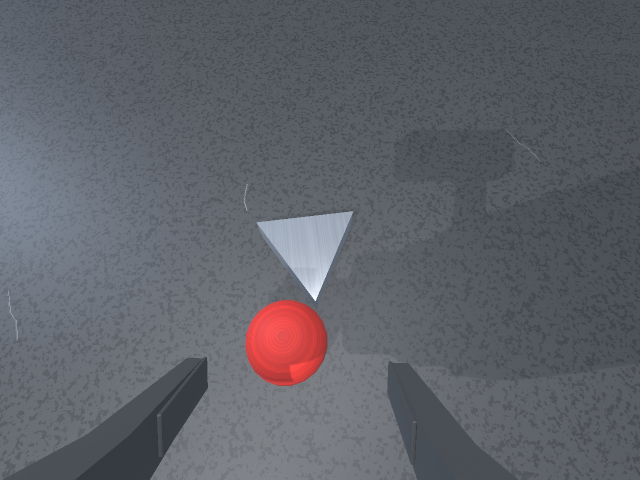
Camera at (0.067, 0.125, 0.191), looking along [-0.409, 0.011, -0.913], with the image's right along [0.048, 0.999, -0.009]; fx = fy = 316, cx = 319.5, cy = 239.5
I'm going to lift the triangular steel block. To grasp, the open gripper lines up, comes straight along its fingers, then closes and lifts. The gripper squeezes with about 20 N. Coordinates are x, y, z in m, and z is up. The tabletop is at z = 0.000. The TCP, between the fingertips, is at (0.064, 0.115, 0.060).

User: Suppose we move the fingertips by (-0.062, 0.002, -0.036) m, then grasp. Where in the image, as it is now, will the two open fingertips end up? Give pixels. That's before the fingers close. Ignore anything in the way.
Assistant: (242, 255) and (363, 258)

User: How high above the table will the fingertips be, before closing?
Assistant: 0.023 m

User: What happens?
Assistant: It slips out of the fingers as they lift.

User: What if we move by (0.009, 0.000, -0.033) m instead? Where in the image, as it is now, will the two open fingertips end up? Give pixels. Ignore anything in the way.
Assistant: (229, 394) and (377, 398)

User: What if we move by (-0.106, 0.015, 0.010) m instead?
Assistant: (251, 138) and (391, 140)

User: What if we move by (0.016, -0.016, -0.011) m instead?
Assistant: (174, 418) and (348, 423)

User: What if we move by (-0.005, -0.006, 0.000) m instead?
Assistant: (193, 358) and (369, 362)

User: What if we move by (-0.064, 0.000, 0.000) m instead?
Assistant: (221, 224) and (368, 226)

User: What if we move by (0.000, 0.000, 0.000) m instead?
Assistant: (207, 373) and (387, 378)
